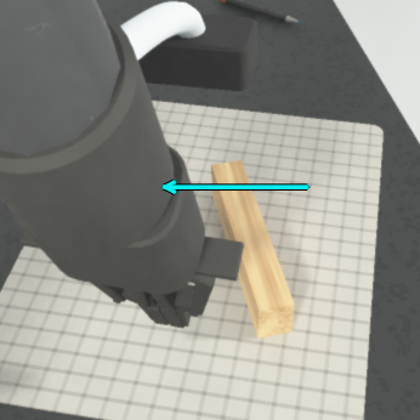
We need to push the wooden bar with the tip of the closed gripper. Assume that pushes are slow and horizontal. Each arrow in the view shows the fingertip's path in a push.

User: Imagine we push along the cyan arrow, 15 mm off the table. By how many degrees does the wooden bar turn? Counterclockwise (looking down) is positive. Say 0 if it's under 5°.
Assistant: 39
